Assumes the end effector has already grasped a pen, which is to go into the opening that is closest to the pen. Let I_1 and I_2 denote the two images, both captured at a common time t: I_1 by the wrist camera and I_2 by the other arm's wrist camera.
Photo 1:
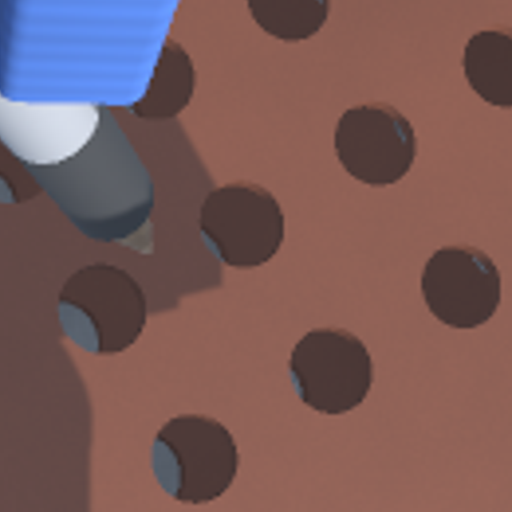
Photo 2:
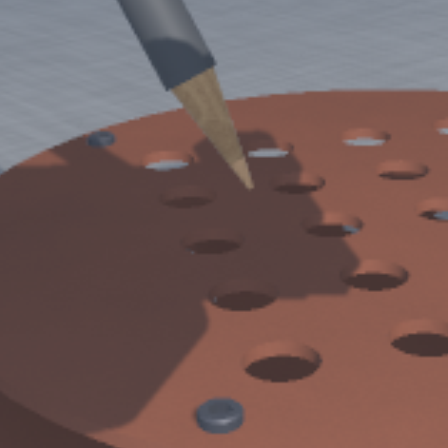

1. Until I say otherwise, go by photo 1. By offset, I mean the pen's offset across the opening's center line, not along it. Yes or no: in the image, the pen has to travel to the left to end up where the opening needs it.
Yes
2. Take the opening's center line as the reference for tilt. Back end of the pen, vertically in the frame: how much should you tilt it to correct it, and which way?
2°, down
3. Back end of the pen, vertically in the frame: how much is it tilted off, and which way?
2°, up
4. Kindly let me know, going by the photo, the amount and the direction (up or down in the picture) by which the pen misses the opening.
Up, 3.5 mm
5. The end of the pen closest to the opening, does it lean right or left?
It leans right.
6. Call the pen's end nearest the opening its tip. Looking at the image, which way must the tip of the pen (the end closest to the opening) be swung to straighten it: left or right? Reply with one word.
left
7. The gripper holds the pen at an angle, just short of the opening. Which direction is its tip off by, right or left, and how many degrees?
Right, 29 degrees
